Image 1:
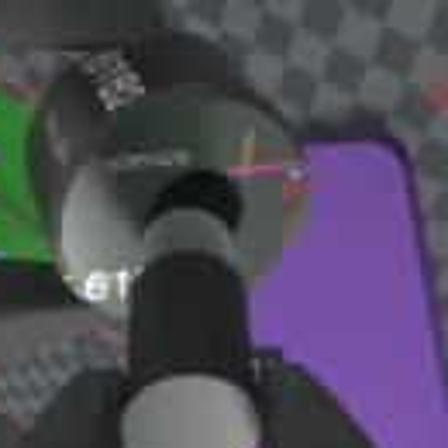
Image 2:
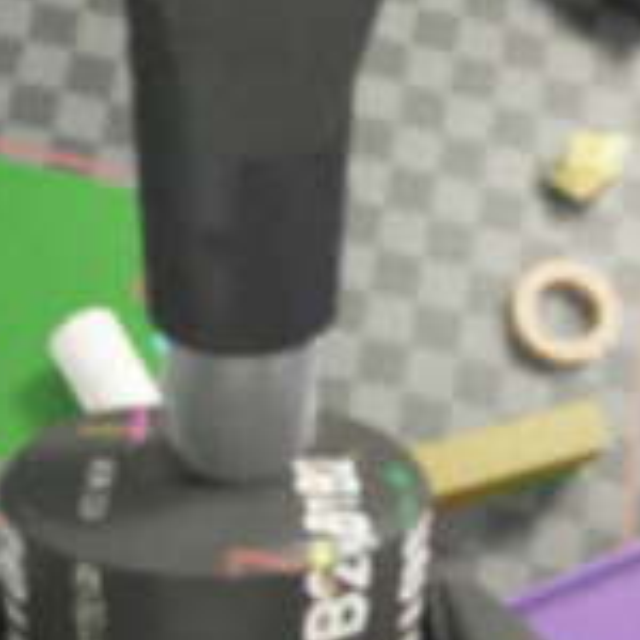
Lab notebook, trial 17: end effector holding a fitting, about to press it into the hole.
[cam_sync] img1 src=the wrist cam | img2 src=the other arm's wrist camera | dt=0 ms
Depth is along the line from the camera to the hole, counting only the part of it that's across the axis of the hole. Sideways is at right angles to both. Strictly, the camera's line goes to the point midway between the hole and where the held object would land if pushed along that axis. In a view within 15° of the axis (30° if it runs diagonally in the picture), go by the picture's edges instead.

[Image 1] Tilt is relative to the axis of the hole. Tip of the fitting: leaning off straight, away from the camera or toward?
Away
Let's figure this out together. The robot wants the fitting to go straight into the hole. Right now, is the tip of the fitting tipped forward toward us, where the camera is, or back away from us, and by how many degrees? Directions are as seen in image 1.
Back away from us, 10 degrees.
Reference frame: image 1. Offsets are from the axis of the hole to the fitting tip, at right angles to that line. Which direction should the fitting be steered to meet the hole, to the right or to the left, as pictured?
It should be steered to the right.
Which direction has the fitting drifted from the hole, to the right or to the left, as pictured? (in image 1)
It has drifted to the left.
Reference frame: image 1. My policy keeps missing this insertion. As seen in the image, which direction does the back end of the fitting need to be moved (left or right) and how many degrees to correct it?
Right, 15 degrees
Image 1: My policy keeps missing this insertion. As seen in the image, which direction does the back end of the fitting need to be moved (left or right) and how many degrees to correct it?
Right, 15 degrees
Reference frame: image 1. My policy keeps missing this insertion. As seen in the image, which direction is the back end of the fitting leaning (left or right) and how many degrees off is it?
Left, 15 degrees
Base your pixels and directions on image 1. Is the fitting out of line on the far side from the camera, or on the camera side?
On the far side from the camera, 3 mm.
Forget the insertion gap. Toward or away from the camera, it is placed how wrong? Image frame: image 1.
Too far away from the camera
